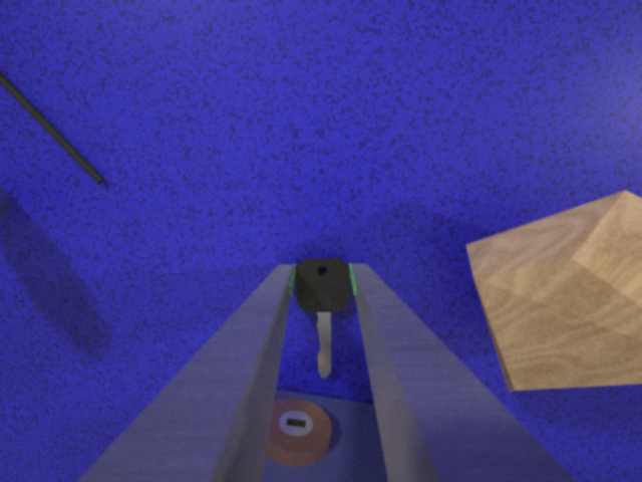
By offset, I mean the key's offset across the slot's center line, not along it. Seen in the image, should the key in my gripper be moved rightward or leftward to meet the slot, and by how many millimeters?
Leftward, 7.6 mm
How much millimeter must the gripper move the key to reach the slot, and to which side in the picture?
7.6 mm to the left
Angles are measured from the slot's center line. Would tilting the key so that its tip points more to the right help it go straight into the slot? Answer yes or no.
no
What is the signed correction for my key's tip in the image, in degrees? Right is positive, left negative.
-9°
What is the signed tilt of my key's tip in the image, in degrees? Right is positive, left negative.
9°
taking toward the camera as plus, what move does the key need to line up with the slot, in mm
+24.3 mm
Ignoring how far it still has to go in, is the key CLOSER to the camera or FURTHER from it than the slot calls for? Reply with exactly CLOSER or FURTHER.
FURTHER
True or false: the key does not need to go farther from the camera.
True
